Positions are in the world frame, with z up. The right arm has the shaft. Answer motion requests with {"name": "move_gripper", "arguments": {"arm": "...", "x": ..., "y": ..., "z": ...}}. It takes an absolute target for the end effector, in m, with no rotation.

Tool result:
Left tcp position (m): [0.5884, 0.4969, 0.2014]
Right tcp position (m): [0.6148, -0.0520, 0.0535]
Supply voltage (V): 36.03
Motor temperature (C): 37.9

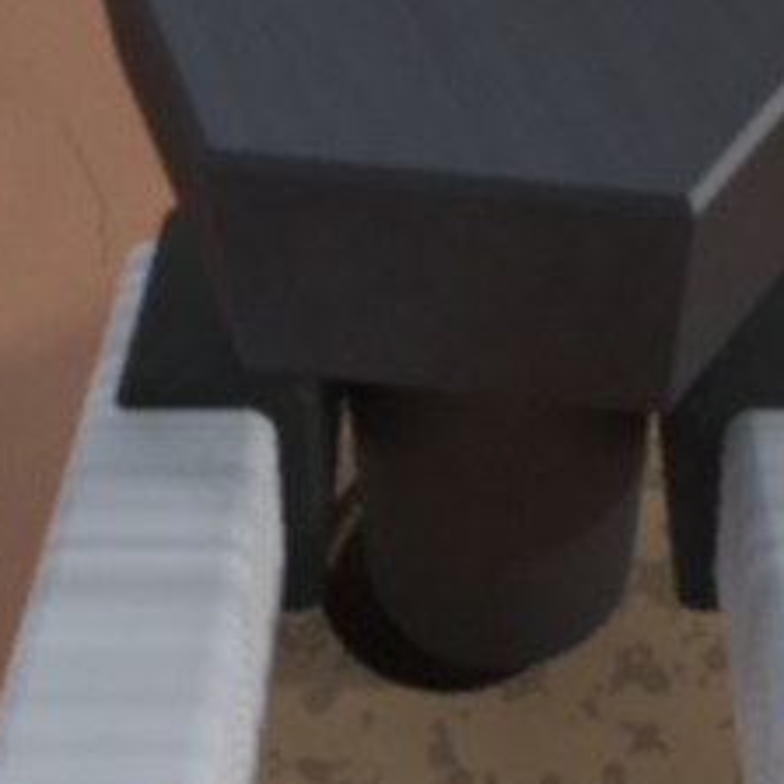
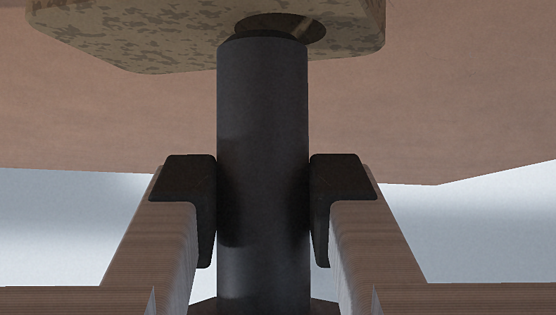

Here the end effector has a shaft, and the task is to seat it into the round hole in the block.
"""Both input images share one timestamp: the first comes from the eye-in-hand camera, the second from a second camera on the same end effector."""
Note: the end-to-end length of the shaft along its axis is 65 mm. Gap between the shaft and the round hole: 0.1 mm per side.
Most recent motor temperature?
37.9 C

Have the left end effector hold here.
{"name": "move_gripper", "arguments": {"arm": "left", "x": 0.5884, "y": 0.4969, "z": 0.2014}}
